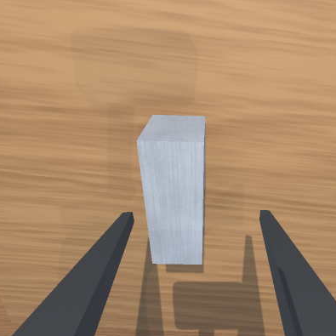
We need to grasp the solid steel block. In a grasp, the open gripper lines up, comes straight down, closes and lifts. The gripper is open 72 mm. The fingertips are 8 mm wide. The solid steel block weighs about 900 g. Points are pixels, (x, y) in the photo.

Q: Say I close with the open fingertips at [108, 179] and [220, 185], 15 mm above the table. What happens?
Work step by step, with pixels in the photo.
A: Way in: clear.
The fingers overlap it by 25 mm from their tips.
Width at the pads: 32 mm
Once gripped, the pads press on it head-on.
Weight: about 900 g
Center of mass: [178, 192], 3 mm horizontally from the middle of where it's gripped
The pads can hold that.
Answer: It's held firmly, and lifts cleanly.
